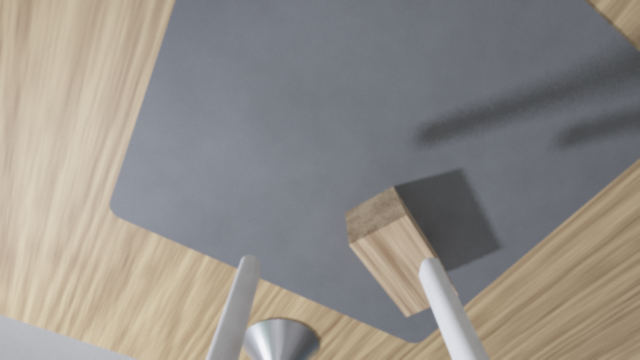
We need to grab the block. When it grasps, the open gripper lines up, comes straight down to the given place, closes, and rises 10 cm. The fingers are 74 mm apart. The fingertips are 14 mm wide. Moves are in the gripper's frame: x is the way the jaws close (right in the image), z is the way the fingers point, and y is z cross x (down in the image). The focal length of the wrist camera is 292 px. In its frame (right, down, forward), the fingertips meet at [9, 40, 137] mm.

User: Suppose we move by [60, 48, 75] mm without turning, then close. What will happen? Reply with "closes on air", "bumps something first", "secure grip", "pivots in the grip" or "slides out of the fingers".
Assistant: secure grip

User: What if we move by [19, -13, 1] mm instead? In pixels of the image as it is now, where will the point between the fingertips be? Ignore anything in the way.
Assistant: [382, 243]

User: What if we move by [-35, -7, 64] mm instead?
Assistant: [280, 187]

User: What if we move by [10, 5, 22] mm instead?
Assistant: [355, 243]
